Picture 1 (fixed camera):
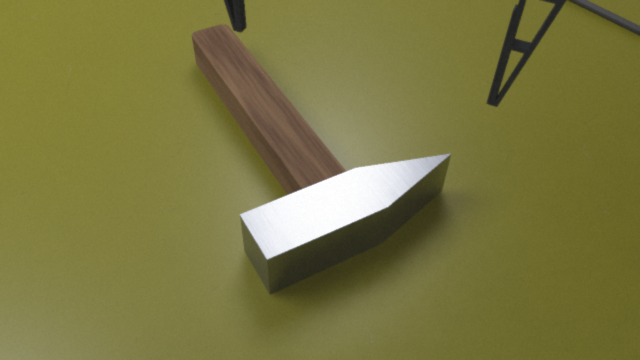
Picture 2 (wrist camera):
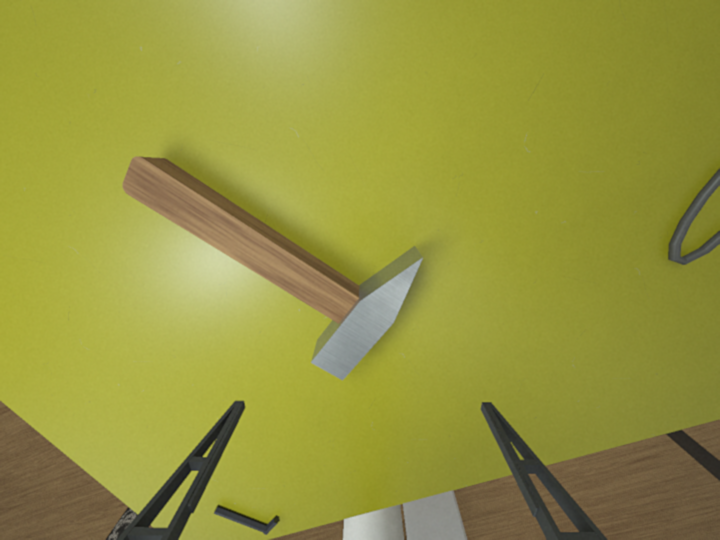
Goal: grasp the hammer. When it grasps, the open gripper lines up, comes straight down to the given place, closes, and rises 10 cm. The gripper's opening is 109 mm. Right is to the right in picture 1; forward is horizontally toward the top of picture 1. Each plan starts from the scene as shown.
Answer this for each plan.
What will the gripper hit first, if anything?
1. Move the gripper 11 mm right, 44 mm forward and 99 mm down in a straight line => The hammer
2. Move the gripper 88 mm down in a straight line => Nothing
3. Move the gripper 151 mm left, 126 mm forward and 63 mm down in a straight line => Nothing
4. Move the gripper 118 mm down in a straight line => The table
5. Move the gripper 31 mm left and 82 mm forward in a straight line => Nothing
